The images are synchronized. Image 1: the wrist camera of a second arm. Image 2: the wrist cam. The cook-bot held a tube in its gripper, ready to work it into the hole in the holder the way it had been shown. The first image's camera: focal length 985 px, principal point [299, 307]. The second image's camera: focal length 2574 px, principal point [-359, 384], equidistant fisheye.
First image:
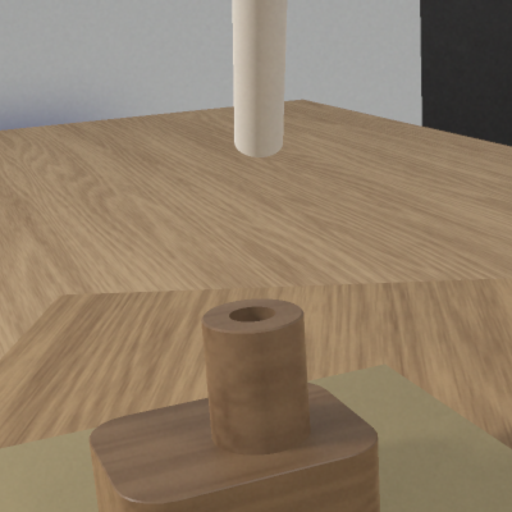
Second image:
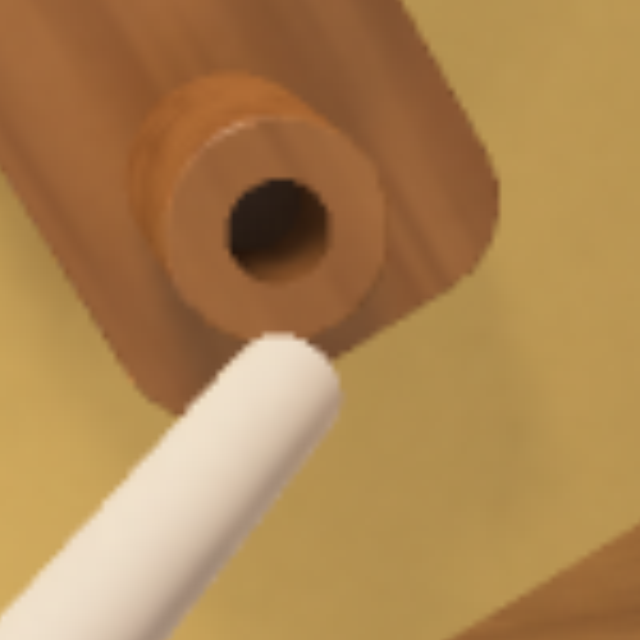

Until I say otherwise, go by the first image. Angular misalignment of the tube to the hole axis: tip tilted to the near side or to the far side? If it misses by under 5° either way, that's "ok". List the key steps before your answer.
If it were straight, the tube would be seen about 81° from end-on
It's seen about 52° from end-on
Its back end leans 81 - 52 = 29° to the near side, so its tip points to the far side
So: far side
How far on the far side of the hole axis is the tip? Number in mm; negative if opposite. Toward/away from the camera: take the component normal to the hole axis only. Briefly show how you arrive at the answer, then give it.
The first image: tip at [258, 141], hole at [252, 314]
The second image: tip at [285, 390], hole at [278, 231]
Let g be the gap along the axis, d the offset away from the first image's camera, and s the offset to the right in the first image
s ≈ 3.6 mm
In the first image it looks 32.0 mm out along the axis: 0.95 g + 0.32 d = 32.0
In the second image it looks -7.8 mm across the axis (right is positive): 0.85 d - 0.52 s = -7.8
Solving: g = 36.0 mm, d = -7.0 mm
So: -7.0
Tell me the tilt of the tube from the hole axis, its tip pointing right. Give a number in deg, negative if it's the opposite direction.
-3
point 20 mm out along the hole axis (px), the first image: [245, 219]
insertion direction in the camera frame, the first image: [0.06, 0.95, 0.31]
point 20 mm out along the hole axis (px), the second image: [322, 280]
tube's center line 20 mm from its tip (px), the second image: [194, 499]
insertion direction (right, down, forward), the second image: [0.06, -0.26, 0.96]
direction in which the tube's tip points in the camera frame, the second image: [0.52, -0.38, 0.77]
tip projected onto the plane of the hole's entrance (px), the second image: [211, 286]
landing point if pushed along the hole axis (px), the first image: [271, 323]
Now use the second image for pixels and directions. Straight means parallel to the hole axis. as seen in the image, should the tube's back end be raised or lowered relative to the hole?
it should be raised.
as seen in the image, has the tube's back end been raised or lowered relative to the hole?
it's been lowered.
